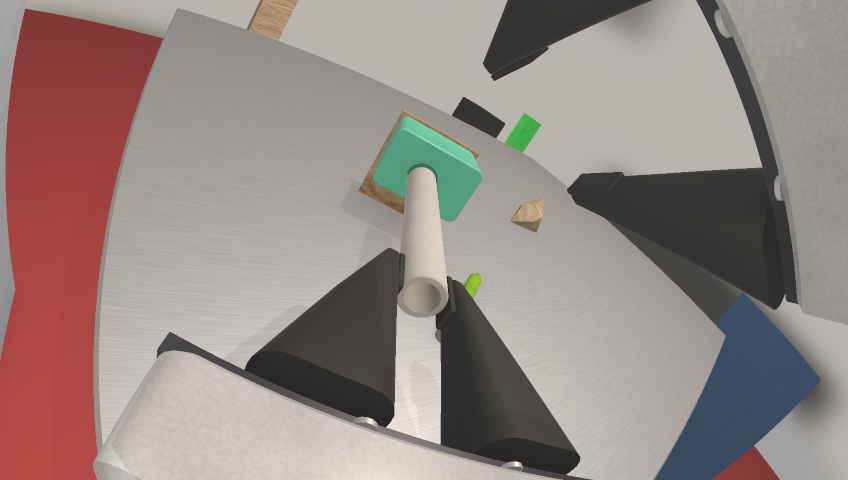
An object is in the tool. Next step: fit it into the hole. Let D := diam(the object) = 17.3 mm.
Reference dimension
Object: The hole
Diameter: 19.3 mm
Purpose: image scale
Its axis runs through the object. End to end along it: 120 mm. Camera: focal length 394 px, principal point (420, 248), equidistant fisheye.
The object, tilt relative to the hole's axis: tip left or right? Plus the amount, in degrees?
0°
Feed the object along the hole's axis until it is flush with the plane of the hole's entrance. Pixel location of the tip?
(421, 178)
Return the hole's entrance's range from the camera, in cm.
24.3 cm
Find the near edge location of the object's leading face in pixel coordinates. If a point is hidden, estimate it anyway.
(421, 167)
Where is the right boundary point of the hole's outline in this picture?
(437, 179)
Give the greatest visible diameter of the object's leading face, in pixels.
29 px
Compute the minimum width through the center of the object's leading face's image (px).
27 px
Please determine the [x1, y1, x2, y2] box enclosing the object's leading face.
[407, 167, 435, 194]
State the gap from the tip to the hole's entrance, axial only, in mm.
5.3 mm
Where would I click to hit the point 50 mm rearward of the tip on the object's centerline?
(421, 213)
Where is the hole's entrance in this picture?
(421, 179)
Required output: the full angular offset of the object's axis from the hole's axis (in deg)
0°
